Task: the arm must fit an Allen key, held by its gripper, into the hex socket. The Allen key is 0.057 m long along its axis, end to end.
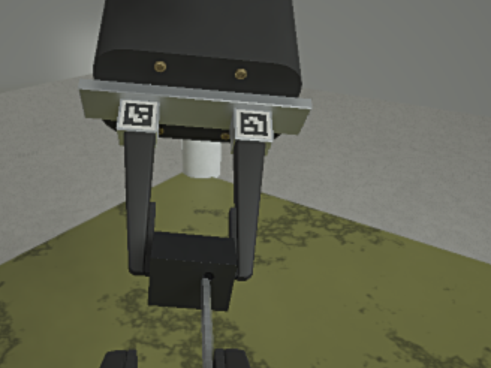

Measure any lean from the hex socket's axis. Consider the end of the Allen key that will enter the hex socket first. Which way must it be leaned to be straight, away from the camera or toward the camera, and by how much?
Toward the camera, 3.1°
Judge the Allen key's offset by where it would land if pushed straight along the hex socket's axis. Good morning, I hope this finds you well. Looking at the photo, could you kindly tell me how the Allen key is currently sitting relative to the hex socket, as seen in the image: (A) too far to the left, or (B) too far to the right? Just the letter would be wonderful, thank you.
A
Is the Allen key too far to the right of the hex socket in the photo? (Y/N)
N
